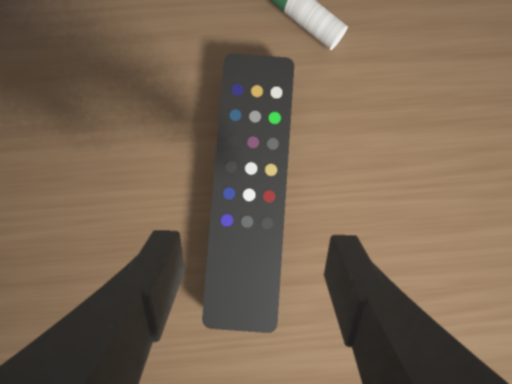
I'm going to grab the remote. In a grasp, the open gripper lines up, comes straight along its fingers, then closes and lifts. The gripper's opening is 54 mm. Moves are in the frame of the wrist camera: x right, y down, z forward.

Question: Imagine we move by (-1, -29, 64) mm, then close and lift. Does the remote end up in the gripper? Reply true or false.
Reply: true
